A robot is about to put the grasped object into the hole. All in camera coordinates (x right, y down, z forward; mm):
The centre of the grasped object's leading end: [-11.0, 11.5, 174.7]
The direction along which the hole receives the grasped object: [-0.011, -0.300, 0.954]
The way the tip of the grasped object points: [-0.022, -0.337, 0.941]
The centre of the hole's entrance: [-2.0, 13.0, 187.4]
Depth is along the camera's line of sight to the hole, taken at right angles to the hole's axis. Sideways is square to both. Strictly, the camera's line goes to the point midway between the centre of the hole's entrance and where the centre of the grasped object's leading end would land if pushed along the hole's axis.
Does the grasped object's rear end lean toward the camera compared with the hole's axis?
no
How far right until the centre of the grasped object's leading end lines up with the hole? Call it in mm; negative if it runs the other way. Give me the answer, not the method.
9
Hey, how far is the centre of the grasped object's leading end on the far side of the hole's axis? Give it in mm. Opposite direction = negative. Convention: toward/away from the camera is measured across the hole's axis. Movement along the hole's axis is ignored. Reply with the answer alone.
-5
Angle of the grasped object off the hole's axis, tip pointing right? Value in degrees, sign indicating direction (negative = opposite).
-1
